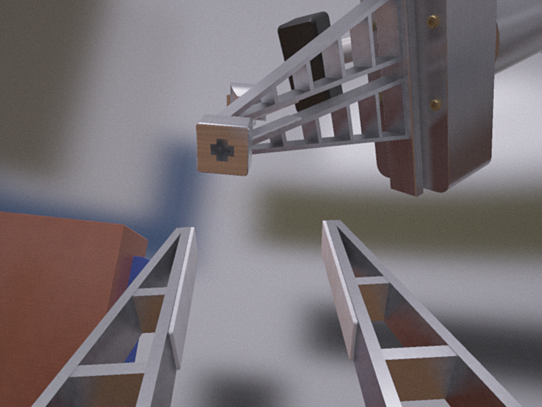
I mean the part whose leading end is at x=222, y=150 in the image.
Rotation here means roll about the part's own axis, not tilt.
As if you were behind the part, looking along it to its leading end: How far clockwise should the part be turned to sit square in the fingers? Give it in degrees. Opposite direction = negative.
+15

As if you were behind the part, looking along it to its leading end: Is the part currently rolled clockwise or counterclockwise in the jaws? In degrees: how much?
counterclockwise, 15°

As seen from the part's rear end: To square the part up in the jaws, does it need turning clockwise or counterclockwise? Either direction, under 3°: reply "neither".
clockwise
